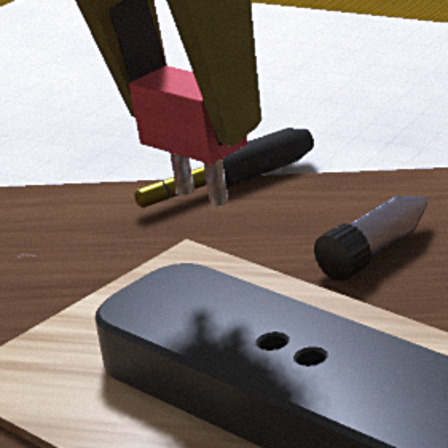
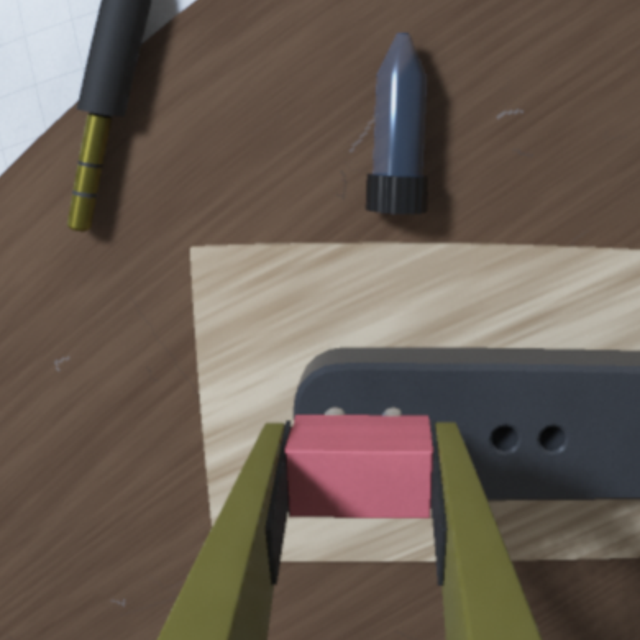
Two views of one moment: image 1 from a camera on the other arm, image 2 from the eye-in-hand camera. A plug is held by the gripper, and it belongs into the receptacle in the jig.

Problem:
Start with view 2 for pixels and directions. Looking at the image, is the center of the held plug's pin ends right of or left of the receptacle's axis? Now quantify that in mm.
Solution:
Left, 35.1 mm
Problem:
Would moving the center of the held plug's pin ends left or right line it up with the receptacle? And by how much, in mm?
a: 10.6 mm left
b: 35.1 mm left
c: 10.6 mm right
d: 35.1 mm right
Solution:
d
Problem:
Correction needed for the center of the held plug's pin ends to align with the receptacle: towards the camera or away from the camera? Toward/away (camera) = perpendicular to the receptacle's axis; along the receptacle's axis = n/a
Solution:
Away
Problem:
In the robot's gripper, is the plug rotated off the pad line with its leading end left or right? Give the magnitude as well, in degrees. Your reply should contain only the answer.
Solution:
Right, 0.6°
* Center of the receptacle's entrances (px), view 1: (291, 348)
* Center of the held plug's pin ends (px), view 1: (202, 196)
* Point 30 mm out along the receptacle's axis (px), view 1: (279, 237)
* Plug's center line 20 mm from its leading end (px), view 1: (190, 124)
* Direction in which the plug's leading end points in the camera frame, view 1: [0.07, 0.89, 0.45]
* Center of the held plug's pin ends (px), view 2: (364, 418)
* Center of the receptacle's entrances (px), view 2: (529, 439)
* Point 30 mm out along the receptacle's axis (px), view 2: (553, 492)
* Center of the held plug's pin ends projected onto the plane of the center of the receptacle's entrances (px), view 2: (366, 383)
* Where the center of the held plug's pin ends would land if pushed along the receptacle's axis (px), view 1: (213, 277)
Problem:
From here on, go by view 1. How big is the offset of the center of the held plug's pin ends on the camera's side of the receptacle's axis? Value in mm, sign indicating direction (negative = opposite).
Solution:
-38.8
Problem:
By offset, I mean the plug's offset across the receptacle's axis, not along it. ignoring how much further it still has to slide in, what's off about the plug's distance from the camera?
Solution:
it's too far
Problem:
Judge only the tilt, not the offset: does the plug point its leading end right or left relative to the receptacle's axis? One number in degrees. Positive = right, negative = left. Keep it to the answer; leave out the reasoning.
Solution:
1.4
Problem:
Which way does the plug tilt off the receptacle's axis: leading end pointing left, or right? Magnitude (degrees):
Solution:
Right, 1.4°
